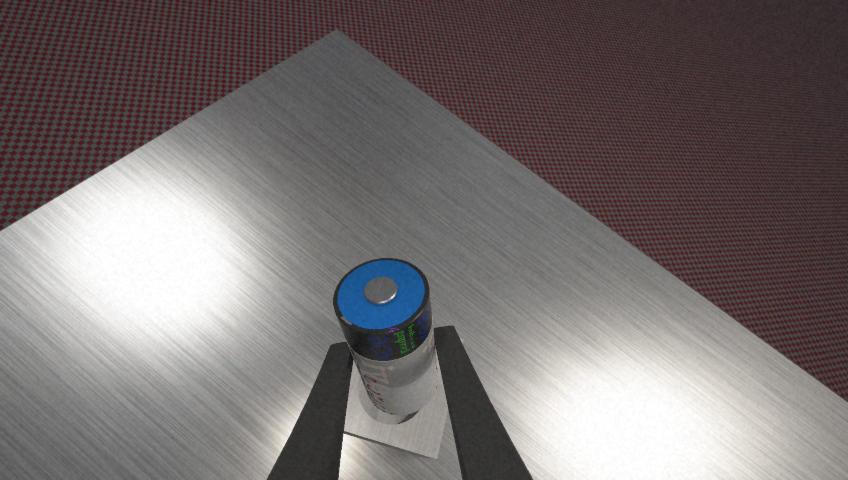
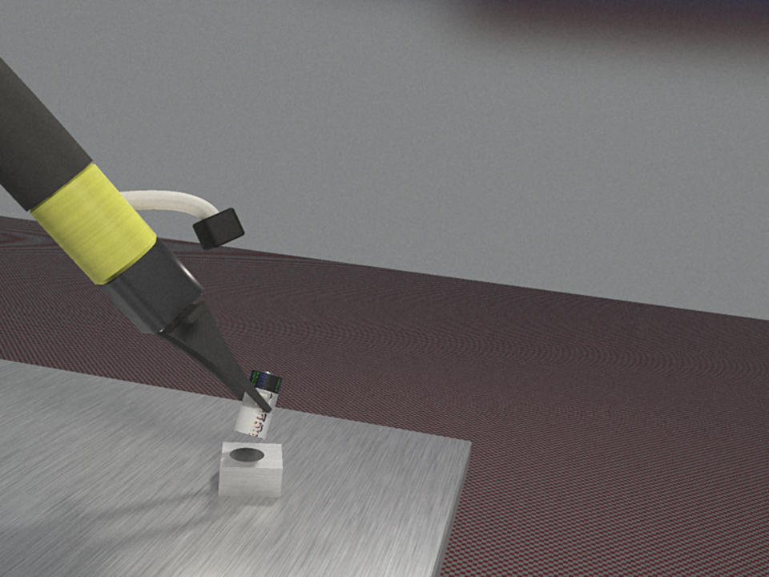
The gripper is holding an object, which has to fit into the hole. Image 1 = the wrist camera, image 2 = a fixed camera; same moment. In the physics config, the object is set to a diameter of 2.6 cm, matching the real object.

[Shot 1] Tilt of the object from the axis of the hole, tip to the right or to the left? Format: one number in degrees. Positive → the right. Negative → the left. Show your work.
Tip at (402, 379)
50 mm back along its center line: (381, 292)
If it were straight, that would be at (438, 350)
The difference has a component of 55.2 px to the left
At about 3.81 px/mm, that's 55.2 / 3.81 = 14.5 mm
Its rear end leans asin(14.5 / 50) = 17° that way, so its tip points to the right
=> 17
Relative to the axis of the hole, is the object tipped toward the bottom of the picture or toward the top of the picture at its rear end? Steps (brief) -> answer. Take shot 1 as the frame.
Tip at (402, 379)
50 mm back along its center line: (381, 292)
If it were straight, that would be at (438, 350)
The difference has a component of 59.6 px toward the top of the picture
At about 3.78 px/mm, that's 59.6 / 3.78 = 15.8 mm
Its rear end leans asin(15.8 / 50) = 18° that way, so its tip points toward the bottom of the picture
=> up
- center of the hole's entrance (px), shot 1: (392, 386)
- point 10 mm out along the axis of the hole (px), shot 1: (397, 383)
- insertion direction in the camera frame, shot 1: [-0.23, 0.42, 0.88]
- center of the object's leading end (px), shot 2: (249, 435)
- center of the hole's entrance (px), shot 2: (247, 454)
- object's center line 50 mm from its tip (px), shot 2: (267, 374)
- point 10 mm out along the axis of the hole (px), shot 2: (247, 442)
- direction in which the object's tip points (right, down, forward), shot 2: [-0.26, 0.94, -0.21]
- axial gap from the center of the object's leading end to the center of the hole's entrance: 16.9 mm
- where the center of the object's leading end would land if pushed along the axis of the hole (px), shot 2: (247, 454)
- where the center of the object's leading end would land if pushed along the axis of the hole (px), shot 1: (394, 385)
